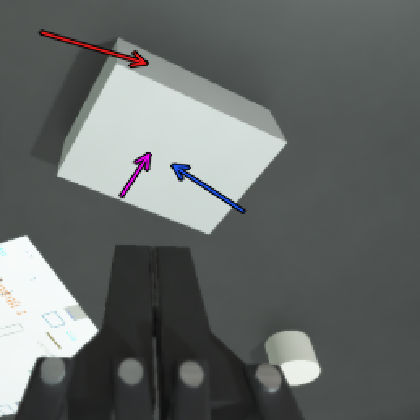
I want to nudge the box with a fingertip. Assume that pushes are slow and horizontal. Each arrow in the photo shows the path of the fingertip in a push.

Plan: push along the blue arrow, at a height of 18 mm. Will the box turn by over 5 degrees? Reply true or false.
true
